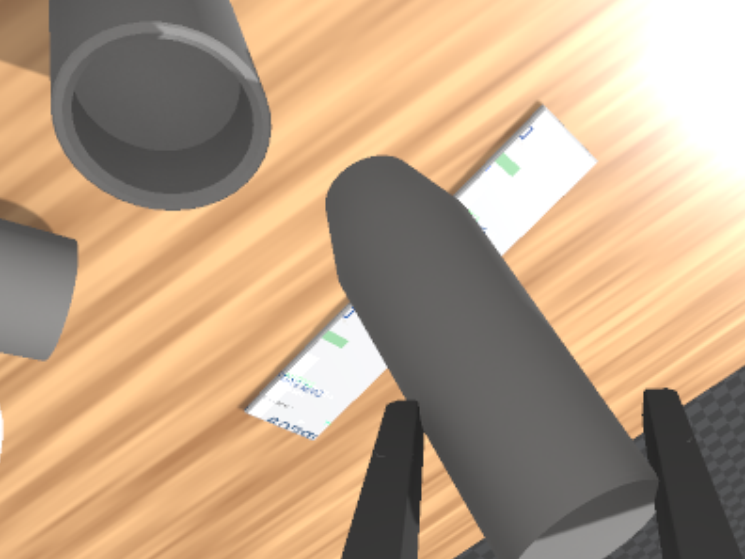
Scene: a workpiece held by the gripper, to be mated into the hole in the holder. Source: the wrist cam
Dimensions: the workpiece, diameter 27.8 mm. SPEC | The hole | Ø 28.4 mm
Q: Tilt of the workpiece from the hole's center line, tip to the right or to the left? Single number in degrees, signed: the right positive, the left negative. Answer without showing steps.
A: -7

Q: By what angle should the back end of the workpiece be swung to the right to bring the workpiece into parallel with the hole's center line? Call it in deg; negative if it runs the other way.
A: -7

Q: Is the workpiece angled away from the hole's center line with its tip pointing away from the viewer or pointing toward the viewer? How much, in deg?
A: 11 degrees toward

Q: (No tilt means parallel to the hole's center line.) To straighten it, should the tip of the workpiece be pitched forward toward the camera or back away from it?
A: The tip should be pitched back away from the camera.

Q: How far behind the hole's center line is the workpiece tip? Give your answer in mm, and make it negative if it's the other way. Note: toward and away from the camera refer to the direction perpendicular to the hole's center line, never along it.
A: 23

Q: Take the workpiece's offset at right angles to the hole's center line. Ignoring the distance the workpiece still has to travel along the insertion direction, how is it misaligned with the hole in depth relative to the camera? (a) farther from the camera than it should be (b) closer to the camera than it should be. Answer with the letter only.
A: a

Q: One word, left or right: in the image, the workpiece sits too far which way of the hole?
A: right

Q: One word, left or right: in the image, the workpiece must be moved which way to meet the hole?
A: left
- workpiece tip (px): (371, 195)
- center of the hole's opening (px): (167, 124)
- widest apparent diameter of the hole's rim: 185 px
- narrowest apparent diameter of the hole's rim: 153 px
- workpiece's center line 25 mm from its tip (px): (426, 281)
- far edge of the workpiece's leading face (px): (378, 229)
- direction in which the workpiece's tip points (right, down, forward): [-0.51, -0.74, 0.45]
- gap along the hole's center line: 2 mm
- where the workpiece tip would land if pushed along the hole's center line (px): (368, 189)
